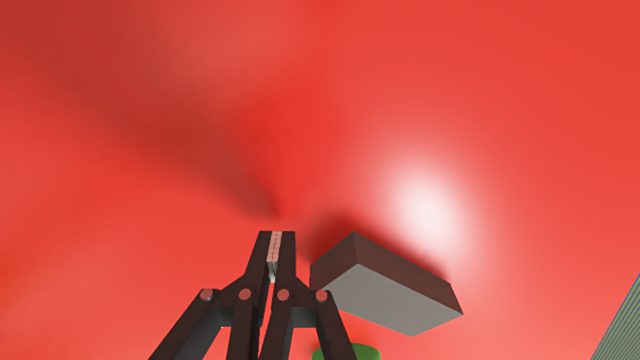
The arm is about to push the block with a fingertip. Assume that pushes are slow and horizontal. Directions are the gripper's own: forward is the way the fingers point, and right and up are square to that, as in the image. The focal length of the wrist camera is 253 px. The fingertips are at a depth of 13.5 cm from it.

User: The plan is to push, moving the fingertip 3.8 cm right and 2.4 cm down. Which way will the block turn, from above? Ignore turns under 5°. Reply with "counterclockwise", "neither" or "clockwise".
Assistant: neither
